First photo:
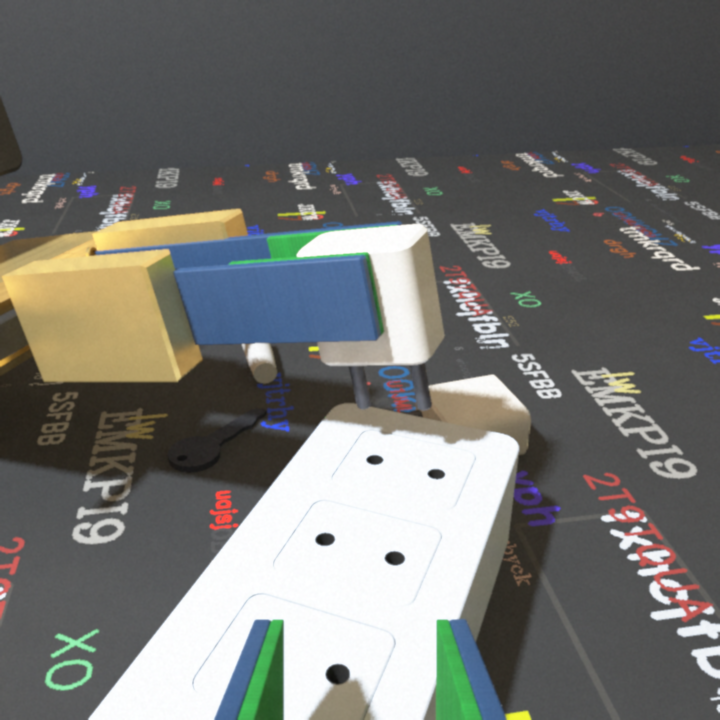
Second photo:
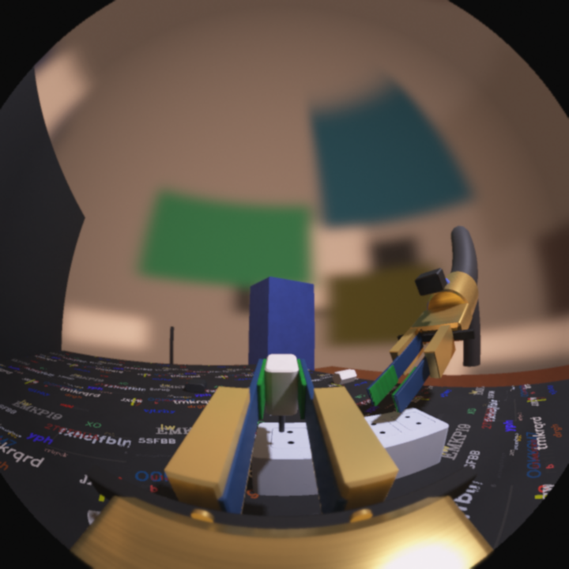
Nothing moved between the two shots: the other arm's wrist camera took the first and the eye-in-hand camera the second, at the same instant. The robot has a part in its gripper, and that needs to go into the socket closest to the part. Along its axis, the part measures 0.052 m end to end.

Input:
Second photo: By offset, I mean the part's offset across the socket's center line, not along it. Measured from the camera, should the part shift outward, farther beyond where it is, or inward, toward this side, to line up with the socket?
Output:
Outward

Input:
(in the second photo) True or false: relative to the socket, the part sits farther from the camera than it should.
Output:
False

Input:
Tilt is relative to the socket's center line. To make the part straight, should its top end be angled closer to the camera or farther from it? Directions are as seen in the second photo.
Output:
It should be angled farther from the camera.

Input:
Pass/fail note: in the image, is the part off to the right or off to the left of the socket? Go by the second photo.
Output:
Off to the left

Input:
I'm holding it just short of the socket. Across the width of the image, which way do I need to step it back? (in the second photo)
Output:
To the right.

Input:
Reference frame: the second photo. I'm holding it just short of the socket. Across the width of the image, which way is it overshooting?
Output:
To the left.
